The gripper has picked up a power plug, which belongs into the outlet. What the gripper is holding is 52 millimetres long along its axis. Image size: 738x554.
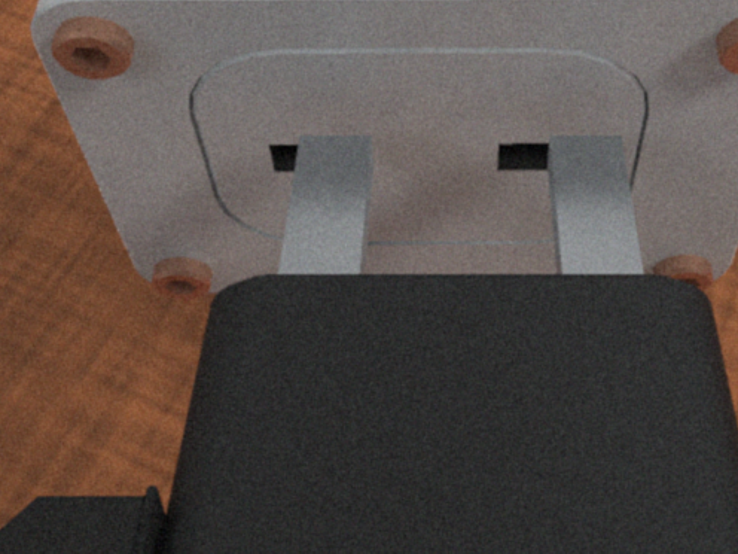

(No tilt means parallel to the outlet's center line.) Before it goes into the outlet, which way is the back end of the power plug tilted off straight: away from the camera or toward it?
The back end is tilted 11° toward the camera.
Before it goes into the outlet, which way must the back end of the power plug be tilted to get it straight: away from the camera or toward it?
The back end must be tilted 11° away from the camera.
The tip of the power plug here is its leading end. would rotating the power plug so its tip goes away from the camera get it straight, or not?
no
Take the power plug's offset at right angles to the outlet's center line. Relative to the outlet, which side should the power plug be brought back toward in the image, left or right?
Left
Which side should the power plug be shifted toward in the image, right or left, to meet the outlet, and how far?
Left, 3.7 mm
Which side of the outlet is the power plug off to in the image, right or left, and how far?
Right, 3.7 mm
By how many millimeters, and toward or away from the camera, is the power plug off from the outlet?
7.9 mm toward the camera.
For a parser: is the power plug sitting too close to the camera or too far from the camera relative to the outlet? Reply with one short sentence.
It is too close to the camera.
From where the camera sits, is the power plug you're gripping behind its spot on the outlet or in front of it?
In front
